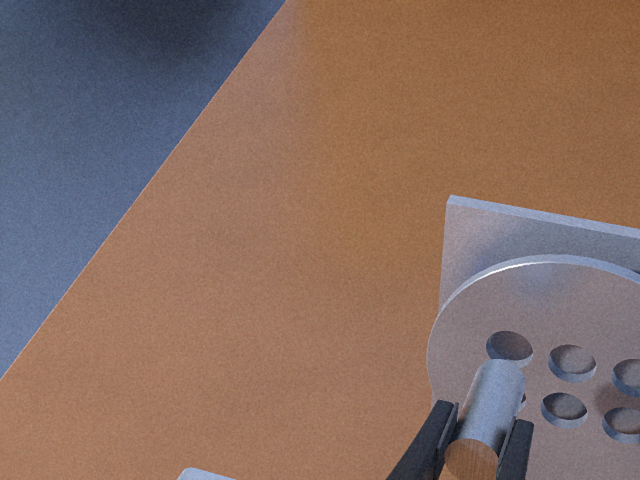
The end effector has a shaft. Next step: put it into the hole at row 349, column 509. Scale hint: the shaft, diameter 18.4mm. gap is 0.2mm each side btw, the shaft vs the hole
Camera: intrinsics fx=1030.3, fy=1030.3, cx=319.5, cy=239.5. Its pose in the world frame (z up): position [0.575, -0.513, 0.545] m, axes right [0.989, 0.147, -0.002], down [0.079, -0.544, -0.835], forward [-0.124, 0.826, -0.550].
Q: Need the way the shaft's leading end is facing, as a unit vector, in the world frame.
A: [0.20, 0.97, -0.11]
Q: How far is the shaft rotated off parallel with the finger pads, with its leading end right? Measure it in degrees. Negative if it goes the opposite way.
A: -1
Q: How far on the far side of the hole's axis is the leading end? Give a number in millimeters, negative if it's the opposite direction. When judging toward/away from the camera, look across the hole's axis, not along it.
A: -11.1
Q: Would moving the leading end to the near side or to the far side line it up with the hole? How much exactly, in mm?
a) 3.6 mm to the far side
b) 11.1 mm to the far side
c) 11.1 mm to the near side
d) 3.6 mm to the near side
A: b
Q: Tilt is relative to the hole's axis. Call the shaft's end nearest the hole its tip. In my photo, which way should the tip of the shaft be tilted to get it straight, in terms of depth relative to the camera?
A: Toward the camera
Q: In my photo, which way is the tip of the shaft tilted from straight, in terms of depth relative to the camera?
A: Away from the camera
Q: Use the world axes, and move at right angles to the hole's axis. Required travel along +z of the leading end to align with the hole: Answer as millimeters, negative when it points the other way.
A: -10.9
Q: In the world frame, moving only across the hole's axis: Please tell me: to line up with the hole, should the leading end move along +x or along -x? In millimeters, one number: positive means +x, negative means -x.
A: -2.4
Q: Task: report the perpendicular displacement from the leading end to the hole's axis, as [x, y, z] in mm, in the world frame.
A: [-2.4, 0.5, -10.9]
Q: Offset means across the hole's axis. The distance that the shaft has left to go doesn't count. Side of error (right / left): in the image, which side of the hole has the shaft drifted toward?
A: Right
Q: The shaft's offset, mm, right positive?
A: 0.7 mm
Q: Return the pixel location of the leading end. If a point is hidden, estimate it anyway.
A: (500, 380)
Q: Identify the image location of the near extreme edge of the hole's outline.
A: (515, 332)
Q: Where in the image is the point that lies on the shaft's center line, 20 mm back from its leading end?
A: (489, 411)
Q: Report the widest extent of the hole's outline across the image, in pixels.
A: 48
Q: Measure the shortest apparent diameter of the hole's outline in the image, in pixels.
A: 36
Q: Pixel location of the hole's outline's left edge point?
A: (486, 342)
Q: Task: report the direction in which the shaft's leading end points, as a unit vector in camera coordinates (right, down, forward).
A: [0.34, -0.42, 0.84]
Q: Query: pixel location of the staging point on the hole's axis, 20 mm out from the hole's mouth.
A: (498, 381)
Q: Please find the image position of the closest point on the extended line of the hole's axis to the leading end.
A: (491, 401)
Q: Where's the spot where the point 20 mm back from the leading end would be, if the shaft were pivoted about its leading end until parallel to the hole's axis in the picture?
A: (488, 416)
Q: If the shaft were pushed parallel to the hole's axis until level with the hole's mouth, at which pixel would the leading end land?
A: (518, 329)
